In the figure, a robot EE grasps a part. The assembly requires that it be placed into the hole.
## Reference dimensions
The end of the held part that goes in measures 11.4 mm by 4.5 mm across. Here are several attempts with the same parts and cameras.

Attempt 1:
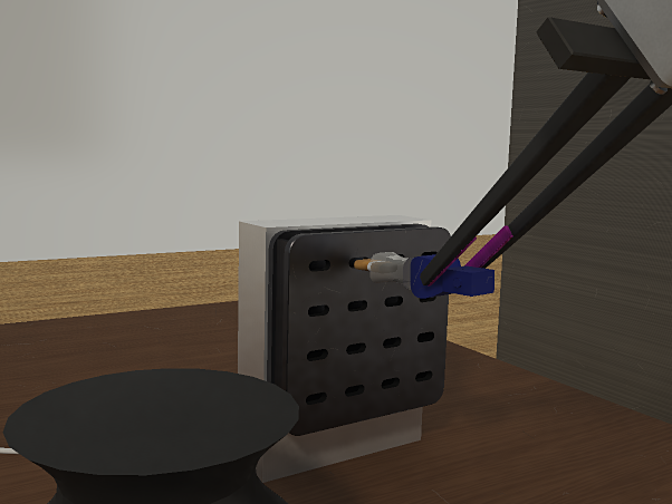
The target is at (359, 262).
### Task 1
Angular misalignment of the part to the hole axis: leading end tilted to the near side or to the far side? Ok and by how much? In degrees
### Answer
5 deg to the near side
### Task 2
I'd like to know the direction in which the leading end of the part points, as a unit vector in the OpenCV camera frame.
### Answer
[-0.65, -0.09, 0.76]

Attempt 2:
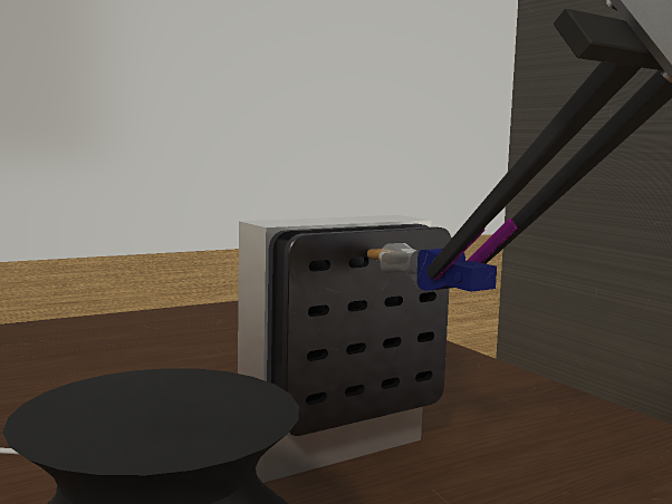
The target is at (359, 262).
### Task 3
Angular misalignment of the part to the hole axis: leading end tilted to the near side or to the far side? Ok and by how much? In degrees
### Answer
0 deg
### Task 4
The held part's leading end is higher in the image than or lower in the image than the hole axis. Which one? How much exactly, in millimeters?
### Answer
6.3 mm higher
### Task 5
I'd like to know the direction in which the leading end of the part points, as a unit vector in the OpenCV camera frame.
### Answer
[-0.57, -0.14, 0.81]

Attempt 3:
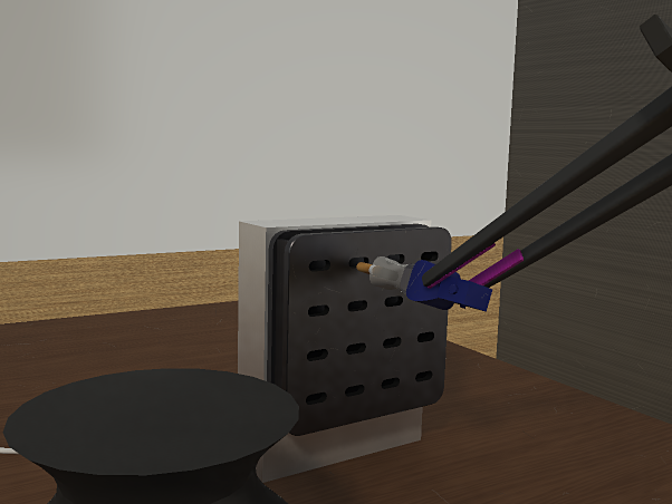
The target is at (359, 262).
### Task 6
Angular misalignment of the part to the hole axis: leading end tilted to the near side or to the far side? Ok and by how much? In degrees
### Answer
2 deg to the near side
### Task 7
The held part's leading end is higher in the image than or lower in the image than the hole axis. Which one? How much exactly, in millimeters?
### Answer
2.0 mm lower
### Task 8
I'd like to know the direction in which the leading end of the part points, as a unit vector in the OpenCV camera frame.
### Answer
[-0.60, -0.13, 0.79]

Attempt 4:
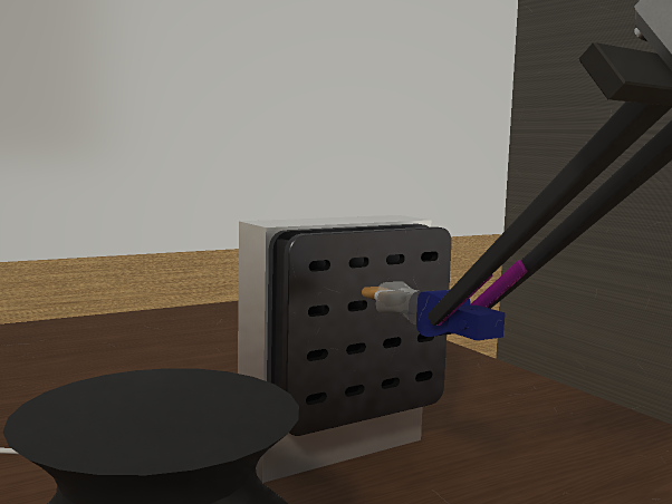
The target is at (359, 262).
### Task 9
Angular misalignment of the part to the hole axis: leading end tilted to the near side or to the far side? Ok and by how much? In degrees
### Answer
1 deg to the near side
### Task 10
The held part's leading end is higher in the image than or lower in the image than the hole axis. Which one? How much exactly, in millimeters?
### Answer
11.5 mm lower
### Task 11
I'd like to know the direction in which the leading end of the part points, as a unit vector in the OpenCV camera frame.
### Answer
[-0.59, -0.13, 0.80]

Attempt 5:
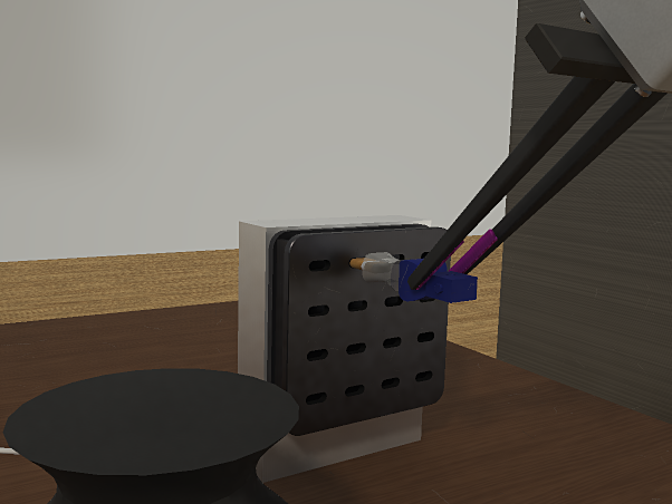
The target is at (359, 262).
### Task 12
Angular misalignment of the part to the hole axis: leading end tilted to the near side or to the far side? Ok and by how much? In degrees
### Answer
0 deg
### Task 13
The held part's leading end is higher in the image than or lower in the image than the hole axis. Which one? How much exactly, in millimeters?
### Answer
0.0 mm
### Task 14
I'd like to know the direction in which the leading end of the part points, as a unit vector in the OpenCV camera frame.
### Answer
[-0.57, -0.14, 0.81]

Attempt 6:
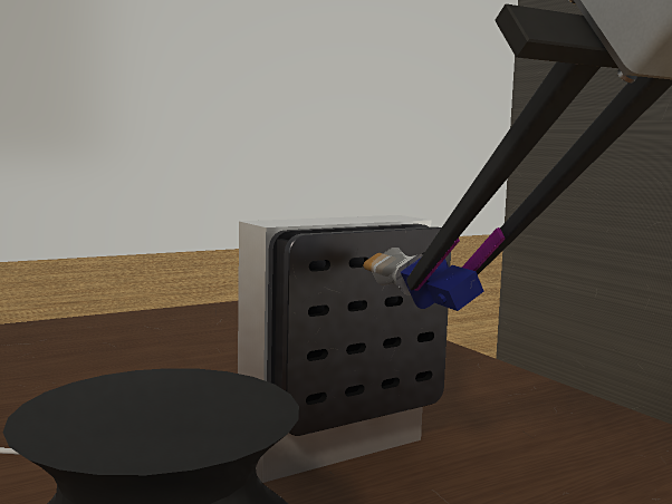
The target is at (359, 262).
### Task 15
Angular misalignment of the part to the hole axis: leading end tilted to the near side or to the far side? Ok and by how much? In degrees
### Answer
7 deg to the far side
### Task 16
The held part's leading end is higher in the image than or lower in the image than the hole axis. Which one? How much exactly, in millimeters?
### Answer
2.2 mm higher
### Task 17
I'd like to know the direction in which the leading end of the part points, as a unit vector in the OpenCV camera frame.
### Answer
[-0.47, -0.14, 0.87]

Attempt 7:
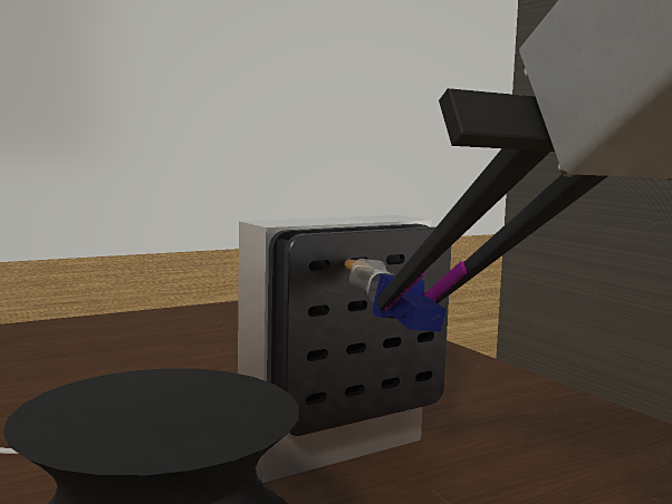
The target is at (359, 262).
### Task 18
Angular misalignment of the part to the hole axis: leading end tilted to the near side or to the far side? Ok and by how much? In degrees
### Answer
9 deg to the far side
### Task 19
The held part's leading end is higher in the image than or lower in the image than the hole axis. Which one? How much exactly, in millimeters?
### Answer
1.4 mm lower
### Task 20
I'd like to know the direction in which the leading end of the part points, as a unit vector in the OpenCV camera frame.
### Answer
[-0.39, -0.28, 0.88]

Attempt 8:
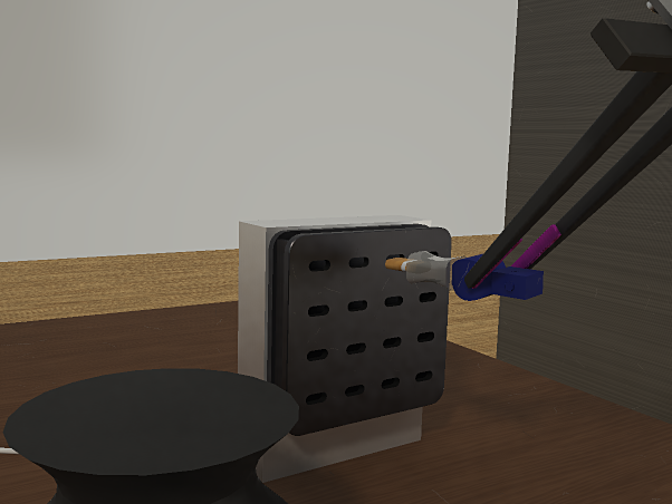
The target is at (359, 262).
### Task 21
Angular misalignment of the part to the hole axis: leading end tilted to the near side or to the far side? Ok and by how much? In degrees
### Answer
12 deg to the near side
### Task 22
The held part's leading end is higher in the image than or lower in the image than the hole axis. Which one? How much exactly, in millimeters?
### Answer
3.7 mm higher
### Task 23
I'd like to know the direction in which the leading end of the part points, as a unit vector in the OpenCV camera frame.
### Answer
[-0.74, -0.11, 0.67]
